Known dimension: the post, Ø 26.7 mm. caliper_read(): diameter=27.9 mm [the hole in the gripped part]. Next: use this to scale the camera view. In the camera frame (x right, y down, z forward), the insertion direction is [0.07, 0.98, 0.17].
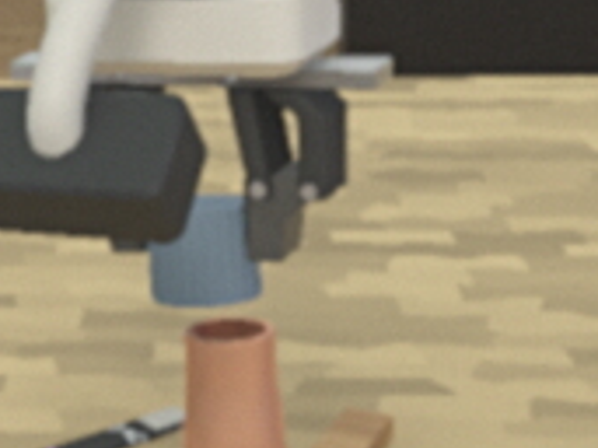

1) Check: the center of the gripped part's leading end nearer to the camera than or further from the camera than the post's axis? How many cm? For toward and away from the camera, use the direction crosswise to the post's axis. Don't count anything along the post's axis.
Can't tell exactly from this view: probably between 0.80 cm nearer and 0.70 cm further. A closer look or another angle would help.

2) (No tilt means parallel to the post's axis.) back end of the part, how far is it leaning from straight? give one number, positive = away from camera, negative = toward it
+4°

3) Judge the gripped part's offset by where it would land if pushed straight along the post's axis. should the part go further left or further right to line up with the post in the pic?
further right

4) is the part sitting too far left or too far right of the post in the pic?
too far left

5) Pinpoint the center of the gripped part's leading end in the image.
(206, 296)

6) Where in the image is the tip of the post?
(229, 329)

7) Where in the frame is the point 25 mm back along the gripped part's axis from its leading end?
(200, 212)

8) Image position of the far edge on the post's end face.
(228, 316)

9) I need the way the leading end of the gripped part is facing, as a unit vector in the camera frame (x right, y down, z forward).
[0.09, 0.99, 0.10]

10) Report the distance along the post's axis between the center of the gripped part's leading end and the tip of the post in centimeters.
0.96 cm

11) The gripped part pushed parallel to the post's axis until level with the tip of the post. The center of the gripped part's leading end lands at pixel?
(208, 327)
